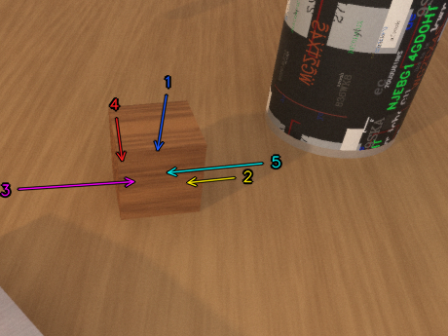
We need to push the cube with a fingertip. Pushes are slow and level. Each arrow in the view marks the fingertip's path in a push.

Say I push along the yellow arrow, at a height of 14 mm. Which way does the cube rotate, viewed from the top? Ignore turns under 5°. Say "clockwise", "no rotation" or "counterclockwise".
clockwise
